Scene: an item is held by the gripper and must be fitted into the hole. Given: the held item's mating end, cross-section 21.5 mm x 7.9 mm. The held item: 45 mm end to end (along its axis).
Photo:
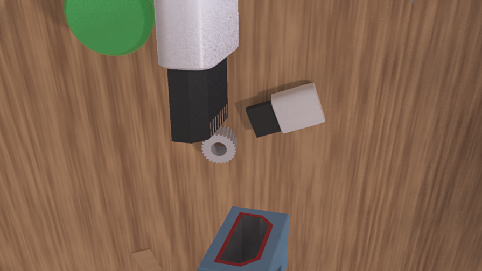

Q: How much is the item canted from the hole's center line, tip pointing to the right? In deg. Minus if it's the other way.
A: 1
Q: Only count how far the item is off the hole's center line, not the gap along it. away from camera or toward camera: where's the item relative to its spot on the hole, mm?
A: away from camera, 3.5 mm
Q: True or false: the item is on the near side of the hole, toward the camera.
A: False
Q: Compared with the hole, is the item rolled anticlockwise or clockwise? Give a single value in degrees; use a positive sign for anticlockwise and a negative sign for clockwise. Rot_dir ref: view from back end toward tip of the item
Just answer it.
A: 0
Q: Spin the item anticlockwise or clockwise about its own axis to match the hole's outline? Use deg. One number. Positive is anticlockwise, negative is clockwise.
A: 0
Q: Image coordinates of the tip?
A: (203, 126)
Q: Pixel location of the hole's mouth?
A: (247, 238)
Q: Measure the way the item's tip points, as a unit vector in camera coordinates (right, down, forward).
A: [0.01, 0.93, 0.38]
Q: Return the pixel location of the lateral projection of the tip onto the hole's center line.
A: (248, 132)
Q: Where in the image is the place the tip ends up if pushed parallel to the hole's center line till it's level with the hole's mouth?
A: (205, 231)
